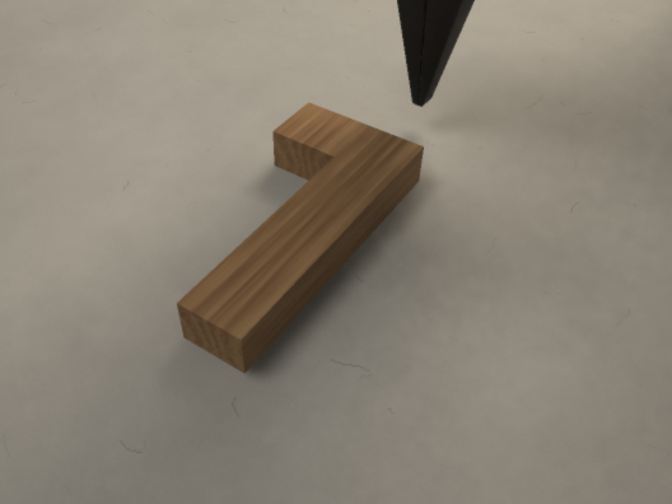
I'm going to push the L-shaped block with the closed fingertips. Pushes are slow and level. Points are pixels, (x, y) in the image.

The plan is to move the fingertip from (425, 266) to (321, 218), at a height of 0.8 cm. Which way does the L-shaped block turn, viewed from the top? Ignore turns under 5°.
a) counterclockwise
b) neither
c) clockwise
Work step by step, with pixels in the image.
In the image, it goes mostly left.
The center of mass is at (315, 213).
The push's line passes through the center of mass.
Pushing left, through the center of mass, slides it with almost no turn.
Answer: b
